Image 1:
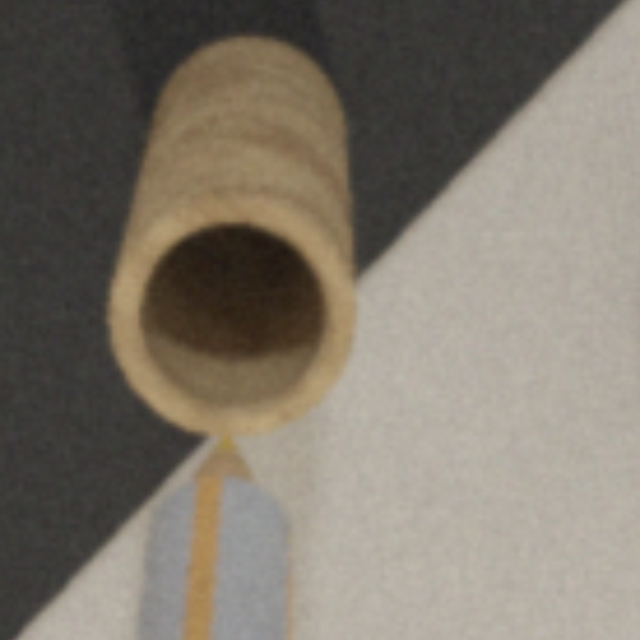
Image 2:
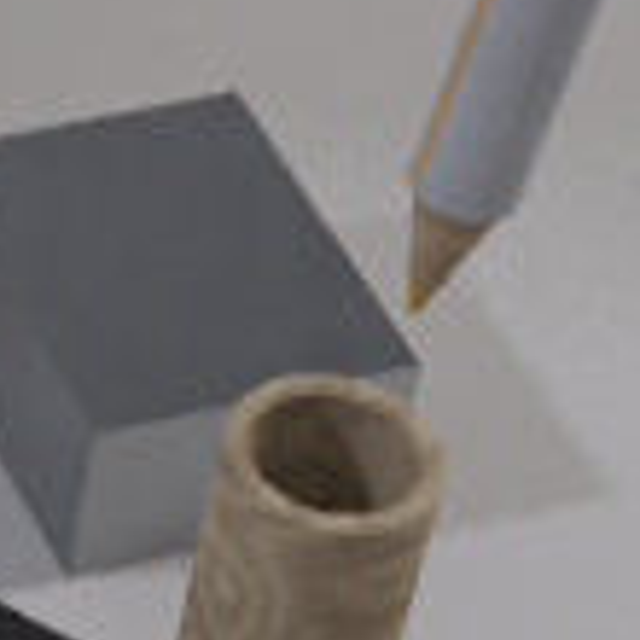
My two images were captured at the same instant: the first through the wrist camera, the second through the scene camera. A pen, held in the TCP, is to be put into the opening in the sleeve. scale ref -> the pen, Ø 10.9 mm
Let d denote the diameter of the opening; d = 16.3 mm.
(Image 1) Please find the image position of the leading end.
(227, 442)
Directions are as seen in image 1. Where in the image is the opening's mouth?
(232, 319)
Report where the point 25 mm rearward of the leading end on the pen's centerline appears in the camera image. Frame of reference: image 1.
(215, 603)
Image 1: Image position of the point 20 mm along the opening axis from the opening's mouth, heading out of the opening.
(225, 398)
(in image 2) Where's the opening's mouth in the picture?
(335, 449)
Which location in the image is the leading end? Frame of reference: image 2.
(412, 310)
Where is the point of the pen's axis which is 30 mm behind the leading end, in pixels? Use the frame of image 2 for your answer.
(509, 69)
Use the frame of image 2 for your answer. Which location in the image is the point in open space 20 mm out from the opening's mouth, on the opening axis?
(372, 299)
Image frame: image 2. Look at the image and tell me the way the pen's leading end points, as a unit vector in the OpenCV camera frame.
[-0.15, 0.72, 0.67]
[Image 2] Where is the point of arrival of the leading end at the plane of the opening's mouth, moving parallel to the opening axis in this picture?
(377, 446)
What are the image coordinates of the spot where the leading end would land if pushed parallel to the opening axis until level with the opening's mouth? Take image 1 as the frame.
(233, 367)
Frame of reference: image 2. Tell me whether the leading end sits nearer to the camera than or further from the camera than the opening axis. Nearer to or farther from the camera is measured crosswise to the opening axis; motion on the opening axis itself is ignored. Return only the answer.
Further
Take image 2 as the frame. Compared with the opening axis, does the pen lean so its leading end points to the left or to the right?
Left
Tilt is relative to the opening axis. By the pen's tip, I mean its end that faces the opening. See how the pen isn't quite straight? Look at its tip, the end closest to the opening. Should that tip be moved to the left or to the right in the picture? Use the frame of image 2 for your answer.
Right
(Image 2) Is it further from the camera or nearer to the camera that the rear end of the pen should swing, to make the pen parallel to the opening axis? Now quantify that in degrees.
Nearer, 2.5°
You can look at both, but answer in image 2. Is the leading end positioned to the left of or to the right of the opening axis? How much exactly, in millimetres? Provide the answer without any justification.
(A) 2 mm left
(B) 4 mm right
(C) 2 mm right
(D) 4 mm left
B
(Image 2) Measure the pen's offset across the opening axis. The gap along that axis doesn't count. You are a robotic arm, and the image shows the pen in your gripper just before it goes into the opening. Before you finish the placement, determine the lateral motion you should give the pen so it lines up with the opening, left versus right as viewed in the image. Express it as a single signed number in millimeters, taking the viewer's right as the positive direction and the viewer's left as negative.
-4 mm
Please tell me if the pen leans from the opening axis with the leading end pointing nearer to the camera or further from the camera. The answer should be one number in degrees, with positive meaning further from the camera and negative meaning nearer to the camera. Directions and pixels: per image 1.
-6.2
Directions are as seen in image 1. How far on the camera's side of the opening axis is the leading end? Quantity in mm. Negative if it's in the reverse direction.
-4
